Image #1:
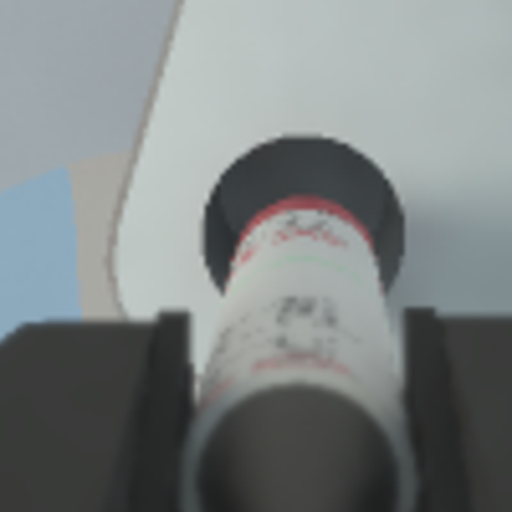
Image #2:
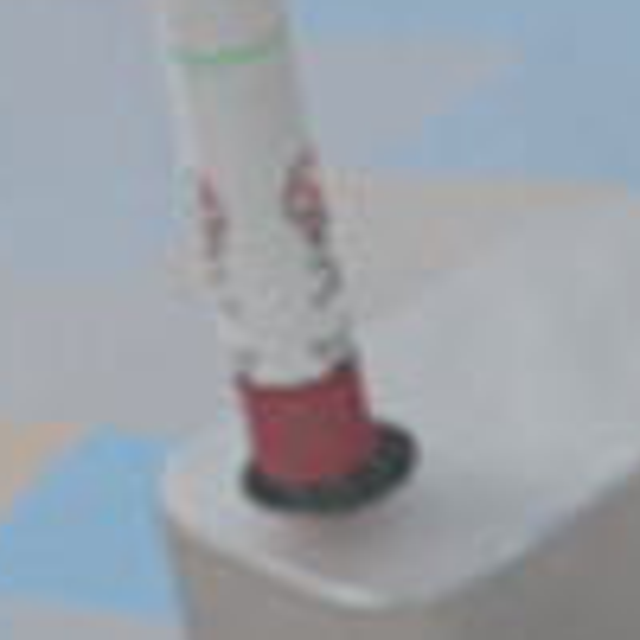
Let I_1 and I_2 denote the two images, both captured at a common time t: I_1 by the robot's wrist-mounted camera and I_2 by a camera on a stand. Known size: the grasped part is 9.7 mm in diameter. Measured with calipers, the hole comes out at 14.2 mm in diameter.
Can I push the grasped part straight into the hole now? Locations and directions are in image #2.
Yes. It's lined up and straight, so guide it straight in.
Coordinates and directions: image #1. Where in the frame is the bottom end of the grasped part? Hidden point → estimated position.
[305, 265]
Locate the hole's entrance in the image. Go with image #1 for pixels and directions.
[303, 236]
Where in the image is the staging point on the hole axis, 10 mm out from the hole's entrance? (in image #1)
[303, 252]
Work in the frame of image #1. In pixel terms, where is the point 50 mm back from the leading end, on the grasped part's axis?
[301, 382]
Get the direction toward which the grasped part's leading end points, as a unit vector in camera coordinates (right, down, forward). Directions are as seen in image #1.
[0.05, -0.26, 0.97]
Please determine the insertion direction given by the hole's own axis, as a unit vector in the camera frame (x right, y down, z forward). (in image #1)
[0.05, -0.26, 0.97]
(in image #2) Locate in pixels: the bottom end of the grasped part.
[315, 456]
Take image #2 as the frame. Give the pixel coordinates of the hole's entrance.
[330, 465]
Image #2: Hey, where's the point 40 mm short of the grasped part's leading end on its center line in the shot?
[219, 5]
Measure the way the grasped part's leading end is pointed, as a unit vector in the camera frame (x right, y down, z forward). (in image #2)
[0.12, 0.85, 0.52]
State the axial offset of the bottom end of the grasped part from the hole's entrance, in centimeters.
0.21 cm
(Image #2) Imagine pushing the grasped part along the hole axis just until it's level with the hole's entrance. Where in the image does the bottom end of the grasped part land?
[320, 478]
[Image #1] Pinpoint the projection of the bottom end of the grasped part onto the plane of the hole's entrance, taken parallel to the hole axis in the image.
[305, 261]
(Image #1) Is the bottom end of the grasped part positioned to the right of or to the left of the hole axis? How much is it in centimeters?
right, 0.01 cm
